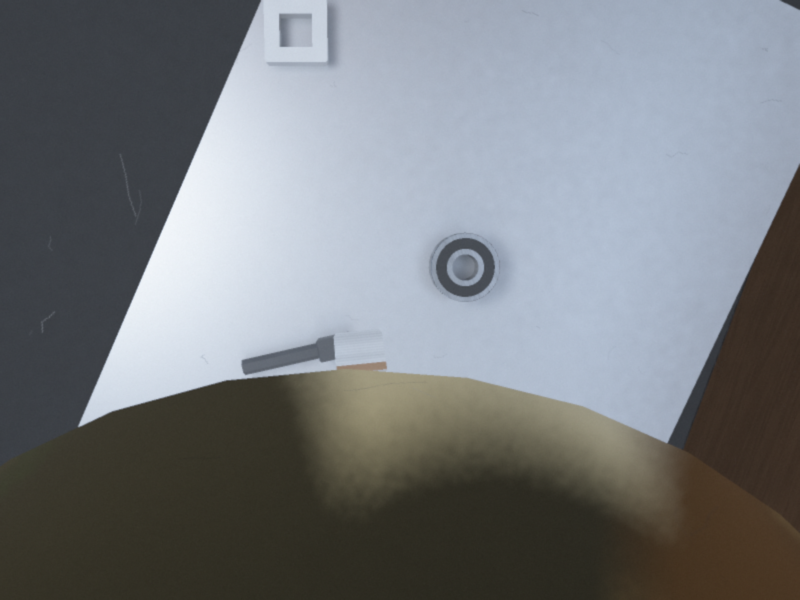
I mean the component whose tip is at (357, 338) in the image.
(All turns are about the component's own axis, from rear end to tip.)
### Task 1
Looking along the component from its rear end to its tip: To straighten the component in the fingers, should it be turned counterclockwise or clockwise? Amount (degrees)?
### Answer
Counterclockwise, 2.7 deg

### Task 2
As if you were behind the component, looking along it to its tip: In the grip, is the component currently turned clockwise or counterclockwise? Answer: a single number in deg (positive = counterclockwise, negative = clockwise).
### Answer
-2.7

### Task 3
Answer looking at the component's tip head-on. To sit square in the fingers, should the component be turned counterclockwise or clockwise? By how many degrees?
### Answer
Clockwise, 2.7 deg
